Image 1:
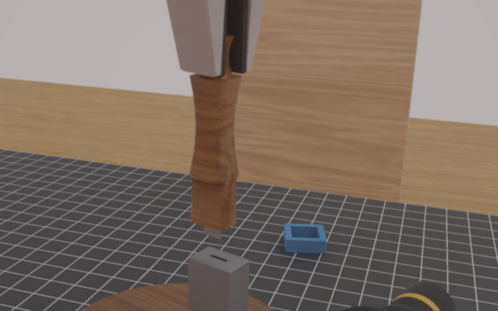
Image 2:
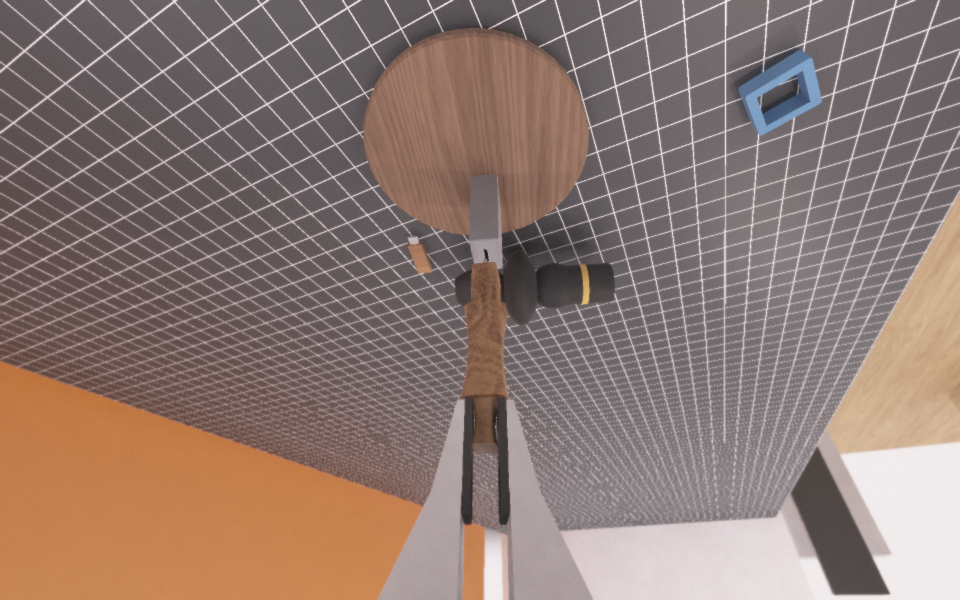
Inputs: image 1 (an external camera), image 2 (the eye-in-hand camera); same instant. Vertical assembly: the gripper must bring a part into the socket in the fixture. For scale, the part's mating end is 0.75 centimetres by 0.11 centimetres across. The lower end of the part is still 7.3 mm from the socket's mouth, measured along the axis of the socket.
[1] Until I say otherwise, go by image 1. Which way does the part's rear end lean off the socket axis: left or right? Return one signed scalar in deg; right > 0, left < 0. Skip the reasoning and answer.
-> 0
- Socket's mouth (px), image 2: [486, 255]
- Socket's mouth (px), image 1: [219, 258]
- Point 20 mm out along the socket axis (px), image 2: [486, 294]
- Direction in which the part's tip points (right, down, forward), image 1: [-0.03, 0.95, 0.30]
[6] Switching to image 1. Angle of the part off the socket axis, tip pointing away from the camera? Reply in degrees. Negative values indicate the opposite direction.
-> 0
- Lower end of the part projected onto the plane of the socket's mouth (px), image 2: [486, 250]
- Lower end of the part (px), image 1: [213, 236]
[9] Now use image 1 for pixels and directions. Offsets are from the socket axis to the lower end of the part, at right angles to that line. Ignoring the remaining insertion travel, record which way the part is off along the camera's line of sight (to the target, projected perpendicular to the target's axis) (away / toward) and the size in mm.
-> Away, 2 mm
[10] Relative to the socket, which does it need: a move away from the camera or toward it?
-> toward
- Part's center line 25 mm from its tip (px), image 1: [214, 168]
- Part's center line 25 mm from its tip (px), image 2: [486, 317]
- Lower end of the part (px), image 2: [486, 264]
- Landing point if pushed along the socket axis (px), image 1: [212, 255]
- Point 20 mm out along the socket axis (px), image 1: [220, 204]
